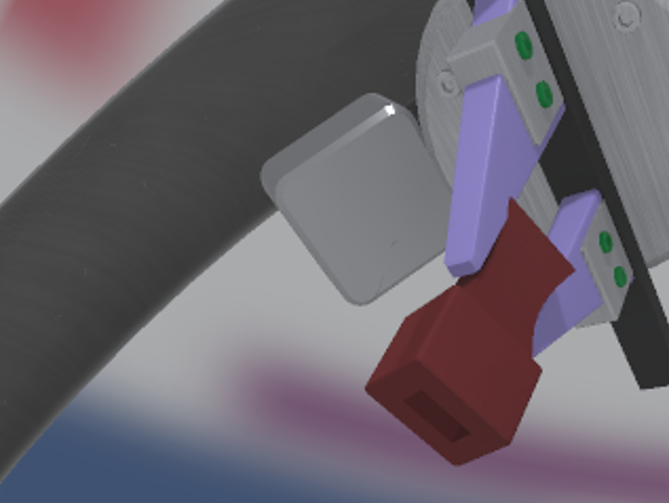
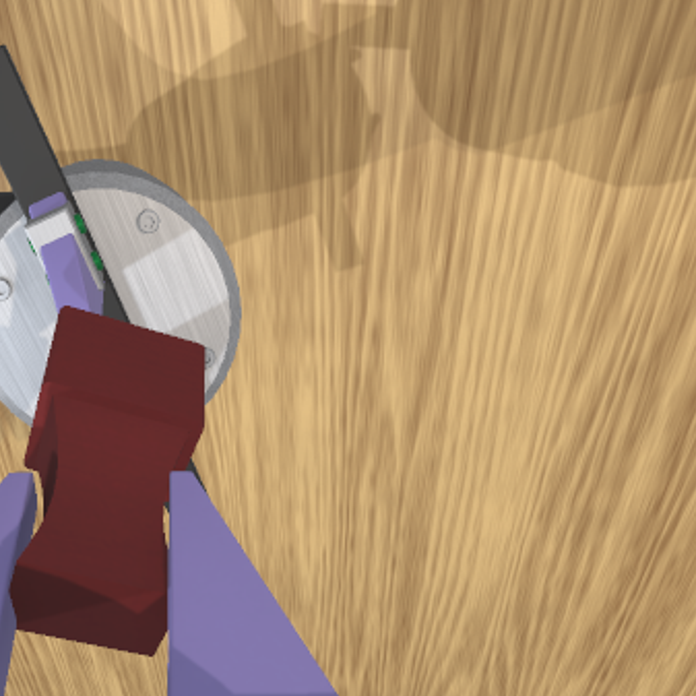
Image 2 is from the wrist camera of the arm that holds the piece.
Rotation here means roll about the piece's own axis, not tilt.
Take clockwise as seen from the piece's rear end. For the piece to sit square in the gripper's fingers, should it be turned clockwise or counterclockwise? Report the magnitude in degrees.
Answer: 18.0° counterclockwise
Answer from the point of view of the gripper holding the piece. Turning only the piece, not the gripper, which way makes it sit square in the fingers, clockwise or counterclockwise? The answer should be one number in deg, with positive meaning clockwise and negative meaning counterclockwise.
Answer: -18.0
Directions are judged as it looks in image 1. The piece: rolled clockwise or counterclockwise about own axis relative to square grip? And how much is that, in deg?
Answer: 18.0° counterclockwise
